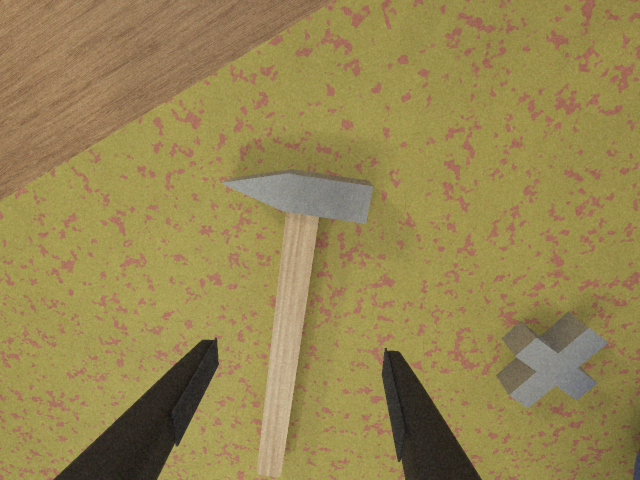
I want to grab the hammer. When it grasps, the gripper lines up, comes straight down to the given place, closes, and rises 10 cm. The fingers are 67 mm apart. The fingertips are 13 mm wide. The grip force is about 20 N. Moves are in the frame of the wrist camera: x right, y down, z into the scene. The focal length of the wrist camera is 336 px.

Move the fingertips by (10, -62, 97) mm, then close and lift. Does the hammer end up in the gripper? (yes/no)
yes

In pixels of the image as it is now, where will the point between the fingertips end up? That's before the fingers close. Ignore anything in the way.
(323, 219)

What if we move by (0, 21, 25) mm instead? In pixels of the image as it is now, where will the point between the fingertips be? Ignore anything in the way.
(303, 382)

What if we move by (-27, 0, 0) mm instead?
(233, 356)
